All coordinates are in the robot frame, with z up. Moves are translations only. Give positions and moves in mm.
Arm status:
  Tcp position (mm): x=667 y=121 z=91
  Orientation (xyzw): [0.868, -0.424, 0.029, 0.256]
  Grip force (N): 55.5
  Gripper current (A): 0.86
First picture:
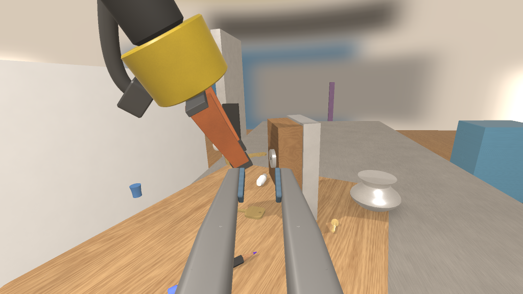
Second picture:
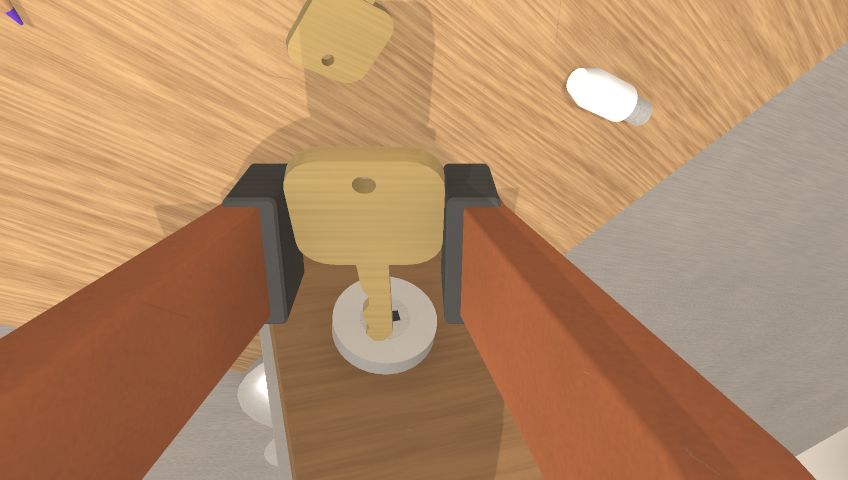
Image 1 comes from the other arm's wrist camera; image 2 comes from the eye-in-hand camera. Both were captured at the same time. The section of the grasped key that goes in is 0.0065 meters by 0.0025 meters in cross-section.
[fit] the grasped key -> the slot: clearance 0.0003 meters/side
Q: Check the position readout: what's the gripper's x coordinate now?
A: 667
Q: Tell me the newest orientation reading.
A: [0.868, -0.424, 0.029, 0.256]
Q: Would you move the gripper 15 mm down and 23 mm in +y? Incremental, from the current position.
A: x=0 y=23 z=-15
